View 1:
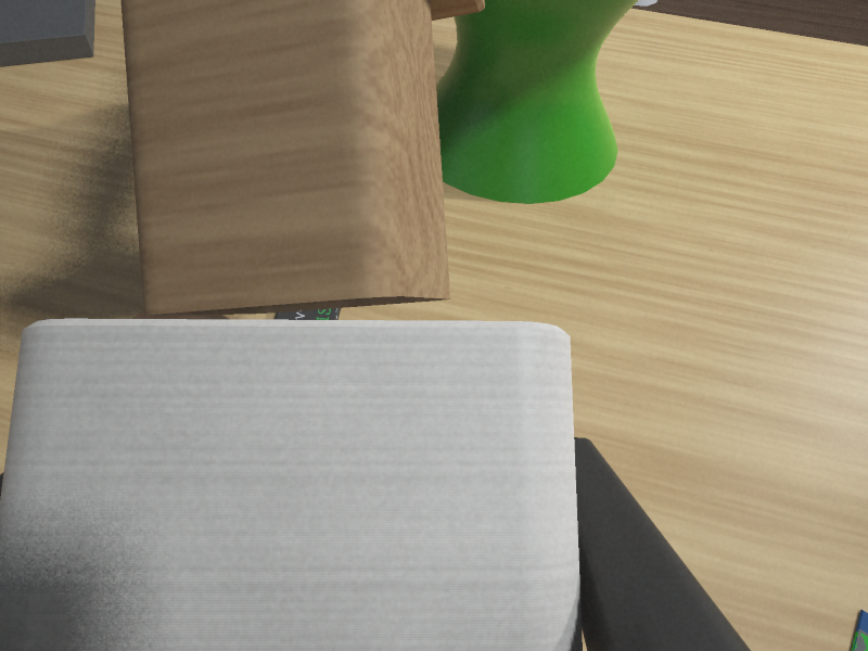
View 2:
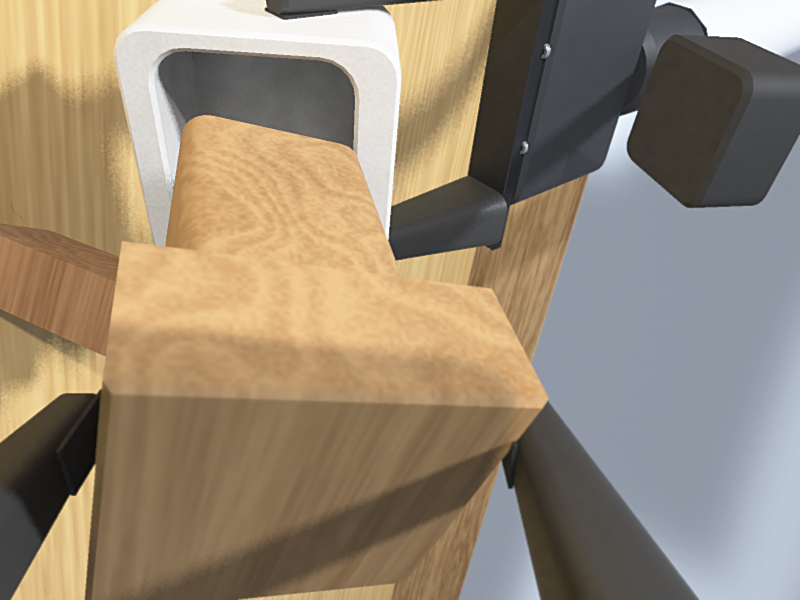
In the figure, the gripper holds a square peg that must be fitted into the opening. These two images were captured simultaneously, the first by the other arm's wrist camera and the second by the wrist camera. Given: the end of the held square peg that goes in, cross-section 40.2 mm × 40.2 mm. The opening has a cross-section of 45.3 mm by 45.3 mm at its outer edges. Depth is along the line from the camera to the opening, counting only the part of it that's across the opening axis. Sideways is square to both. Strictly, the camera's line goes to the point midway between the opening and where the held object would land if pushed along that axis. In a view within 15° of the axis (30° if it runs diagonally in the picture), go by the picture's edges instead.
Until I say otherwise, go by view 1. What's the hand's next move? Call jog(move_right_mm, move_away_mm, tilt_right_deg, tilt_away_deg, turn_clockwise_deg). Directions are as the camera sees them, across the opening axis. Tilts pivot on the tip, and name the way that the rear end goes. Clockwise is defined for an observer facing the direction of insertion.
jog(9.4, -0.2, 6, 11, -16)

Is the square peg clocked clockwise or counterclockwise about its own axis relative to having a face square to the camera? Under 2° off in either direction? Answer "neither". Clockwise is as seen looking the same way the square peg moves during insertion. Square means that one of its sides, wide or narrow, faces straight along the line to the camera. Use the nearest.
clockwise

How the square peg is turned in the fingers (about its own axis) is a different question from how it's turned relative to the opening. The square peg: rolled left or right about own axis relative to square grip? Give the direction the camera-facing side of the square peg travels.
left
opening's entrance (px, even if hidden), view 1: (369, 359)
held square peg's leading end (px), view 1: (313, 306)
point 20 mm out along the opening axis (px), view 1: (371, 244)
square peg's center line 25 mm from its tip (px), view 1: (303, 157)
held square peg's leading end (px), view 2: (261, 204)
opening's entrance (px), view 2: (259, 153)
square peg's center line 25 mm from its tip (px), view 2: (270, 271)
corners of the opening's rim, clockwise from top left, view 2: (146, 49), (356, 64), (350, 235), (178, 228)
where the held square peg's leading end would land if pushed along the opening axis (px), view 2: (266, 187)
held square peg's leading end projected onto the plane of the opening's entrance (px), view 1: (311, 358)

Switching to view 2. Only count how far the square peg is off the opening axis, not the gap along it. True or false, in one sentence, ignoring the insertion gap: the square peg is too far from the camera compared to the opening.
True, it is too far from the camera.
